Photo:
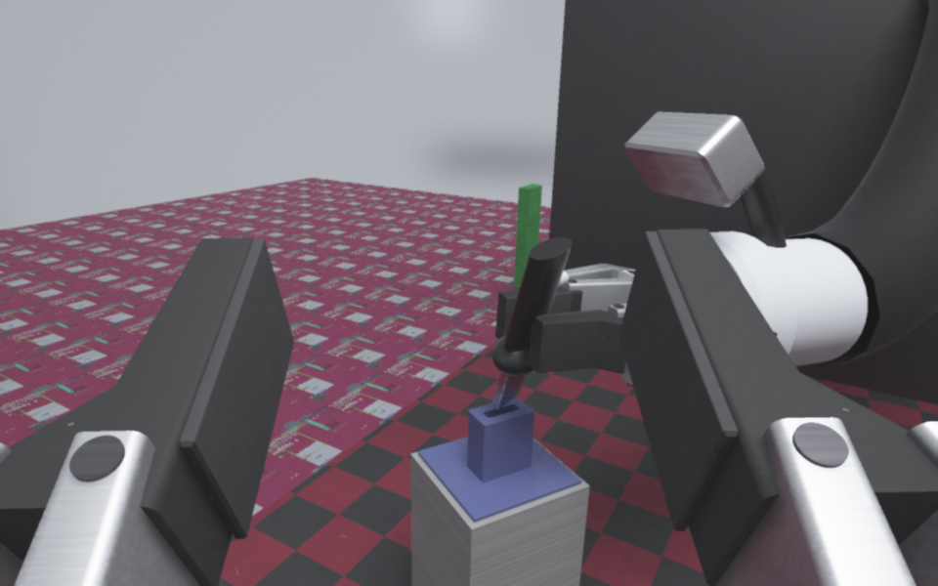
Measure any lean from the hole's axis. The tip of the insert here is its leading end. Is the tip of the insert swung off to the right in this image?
No.
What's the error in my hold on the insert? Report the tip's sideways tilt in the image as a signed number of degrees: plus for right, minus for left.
-10°
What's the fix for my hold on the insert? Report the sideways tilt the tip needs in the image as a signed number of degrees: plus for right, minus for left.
10°
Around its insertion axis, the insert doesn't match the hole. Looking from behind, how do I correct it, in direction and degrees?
Clockwise by 20°
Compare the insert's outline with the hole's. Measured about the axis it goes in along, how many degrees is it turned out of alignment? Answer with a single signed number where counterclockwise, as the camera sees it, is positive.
+20 degrees
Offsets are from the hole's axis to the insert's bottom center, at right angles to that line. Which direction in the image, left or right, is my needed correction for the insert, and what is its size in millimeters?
Left, 1 mm
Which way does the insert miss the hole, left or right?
right
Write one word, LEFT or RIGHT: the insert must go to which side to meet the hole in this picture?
LEFT
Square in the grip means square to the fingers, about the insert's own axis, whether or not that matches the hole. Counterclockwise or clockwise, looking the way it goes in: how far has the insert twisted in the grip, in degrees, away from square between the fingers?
counterclockwise, 27 degrees
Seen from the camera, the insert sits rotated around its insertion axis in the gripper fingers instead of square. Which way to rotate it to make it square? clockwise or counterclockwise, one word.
clockwise
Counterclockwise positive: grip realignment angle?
-27°
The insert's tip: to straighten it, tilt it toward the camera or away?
Toward, by 16°.
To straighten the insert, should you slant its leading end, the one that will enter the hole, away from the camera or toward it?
toward
